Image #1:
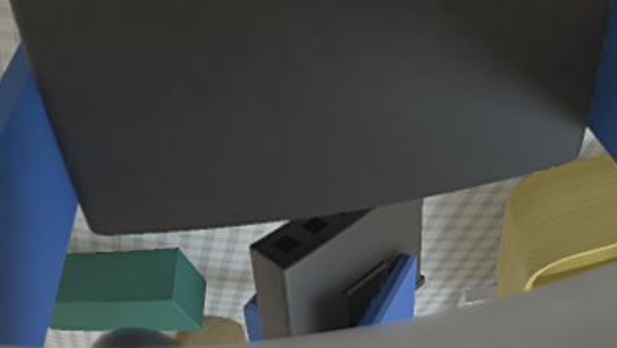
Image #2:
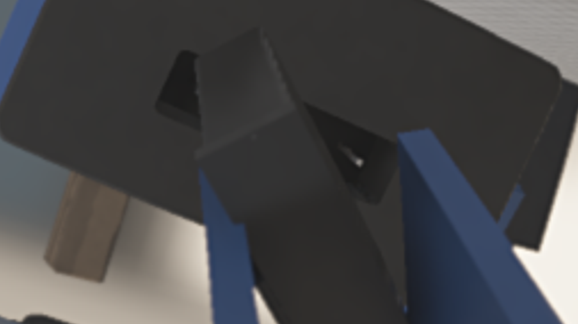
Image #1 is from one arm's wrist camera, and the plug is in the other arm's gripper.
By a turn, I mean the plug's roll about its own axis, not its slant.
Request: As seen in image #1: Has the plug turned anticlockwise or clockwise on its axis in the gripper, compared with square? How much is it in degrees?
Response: Clockwise, 20°

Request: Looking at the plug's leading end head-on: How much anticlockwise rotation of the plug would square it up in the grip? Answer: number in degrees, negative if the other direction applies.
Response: 20

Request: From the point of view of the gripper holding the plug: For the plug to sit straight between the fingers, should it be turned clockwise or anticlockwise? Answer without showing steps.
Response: Clockwise

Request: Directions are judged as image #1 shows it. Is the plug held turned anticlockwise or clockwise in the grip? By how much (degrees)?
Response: Clockwise, 20°

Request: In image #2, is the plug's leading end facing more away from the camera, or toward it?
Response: Away
